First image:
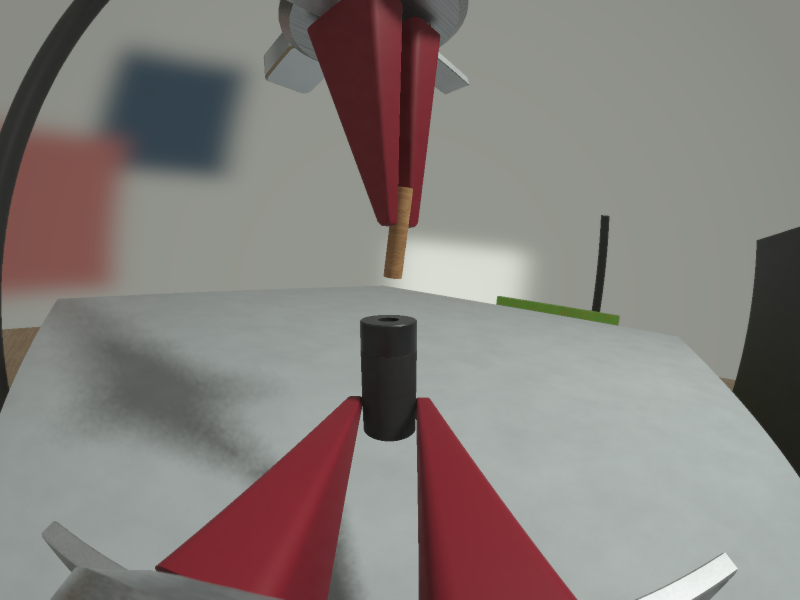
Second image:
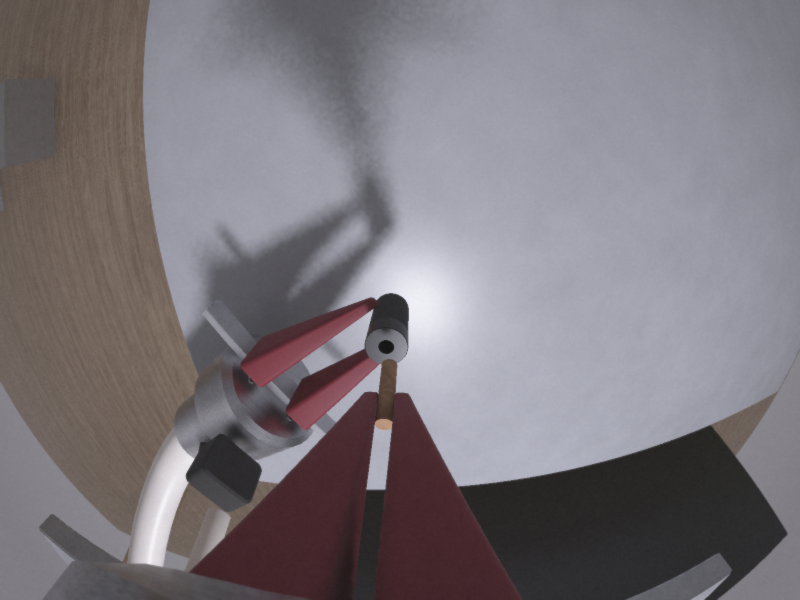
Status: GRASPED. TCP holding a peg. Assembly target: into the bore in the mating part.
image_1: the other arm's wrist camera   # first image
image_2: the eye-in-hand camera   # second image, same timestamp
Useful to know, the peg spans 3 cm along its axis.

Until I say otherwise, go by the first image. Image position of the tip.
(392, 277)
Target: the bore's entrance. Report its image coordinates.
(388, 319)
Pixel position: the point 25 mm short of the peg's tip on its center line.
(401, 202)
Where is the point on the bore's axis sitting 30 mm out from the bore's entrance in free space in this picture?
(388, 228)
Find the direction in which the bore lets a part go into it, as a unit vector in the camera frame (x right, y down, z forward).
[0.00, 0.99, 0.12]
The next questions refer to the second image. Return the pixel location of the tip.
(389, 364)
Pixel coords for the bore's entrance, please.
(386, 347)
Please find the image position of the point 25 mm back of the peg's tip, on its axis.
(385, 413)
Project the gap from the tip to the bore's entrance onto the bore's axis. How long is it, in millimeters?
14 mm
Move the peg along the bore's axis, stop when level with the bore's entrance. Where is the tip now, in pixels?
(391, 347)
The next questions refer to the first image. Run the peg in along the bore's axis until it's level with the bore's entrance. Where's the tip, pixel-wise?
(392, 318)
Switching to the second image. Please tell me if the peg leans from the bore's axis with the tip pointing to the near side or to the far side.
near side
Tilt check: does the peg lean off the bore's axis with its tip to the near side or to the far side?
near side
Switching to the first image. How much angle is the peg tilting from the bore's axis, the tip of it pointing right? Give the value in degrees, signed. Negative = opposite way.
-7
